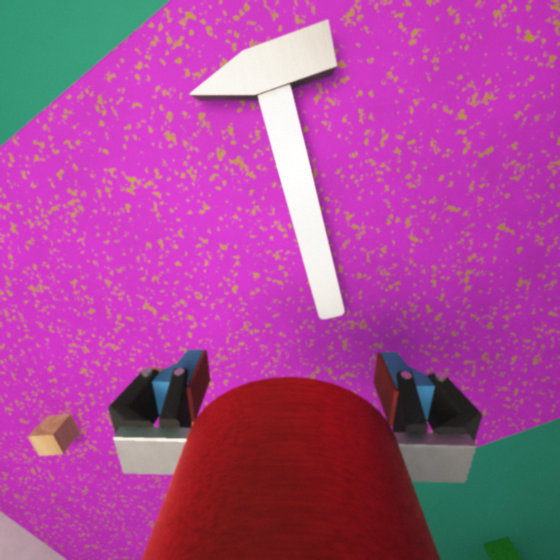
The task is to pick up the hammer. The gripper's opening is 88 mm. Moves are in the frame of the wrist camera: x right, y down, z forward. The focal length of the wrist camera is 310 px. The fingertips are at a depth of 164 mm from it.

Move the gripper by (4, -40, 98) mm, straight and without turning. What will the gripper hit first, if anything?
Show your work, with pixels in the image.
Path of the gripper's tip: (291, 366) to (291, 287)
Height above the table: 139 mm to 33 mm
Nothing is in the way.
Answer: Nothing

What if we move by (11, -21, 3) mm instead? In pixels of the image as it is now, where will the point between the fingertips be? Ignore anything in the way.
(310, 326)

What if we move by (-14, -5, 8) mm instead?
(265, 353)
